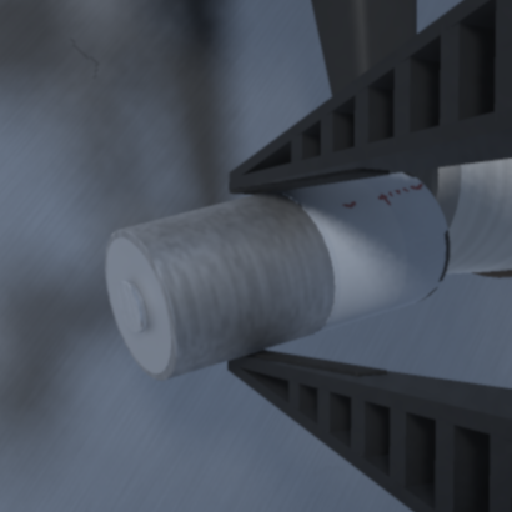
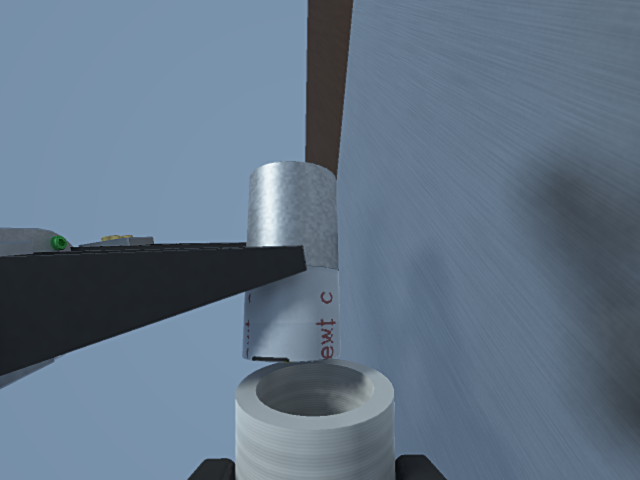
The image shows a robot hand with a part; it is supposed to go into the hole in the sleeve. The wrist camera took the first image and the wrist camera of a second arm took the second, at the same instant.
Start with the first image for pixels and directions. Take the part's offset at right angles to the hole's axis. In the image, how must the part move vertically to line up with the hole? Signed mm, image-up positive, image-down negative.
+9.4 mm
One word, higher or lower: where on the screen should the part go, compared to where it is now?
higher
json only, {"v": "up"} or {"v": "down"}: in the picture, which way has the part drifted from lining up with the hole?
{"v": "down"}
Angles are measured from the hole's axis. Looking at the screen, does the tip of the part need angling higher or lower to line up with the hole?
Lower
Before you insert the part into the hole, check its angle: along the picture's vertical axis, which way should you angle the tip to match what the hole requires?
Down
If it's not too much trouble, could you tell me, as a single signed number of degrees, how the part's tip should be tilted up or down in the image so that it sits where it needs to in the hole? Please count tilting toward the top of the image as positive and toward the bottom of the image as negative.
-11°
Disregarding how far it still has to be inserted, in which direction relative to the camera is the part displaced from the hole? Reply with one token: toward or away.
toward
